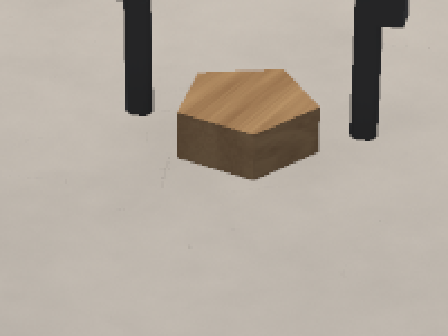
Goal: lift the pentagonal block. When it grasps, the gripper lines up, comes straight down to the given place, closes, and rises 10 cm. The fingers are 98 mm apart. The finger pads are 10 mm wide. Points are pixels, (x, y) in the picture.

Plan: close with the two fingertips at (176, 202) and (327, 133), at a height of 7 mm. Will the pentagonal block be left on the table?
Yes.
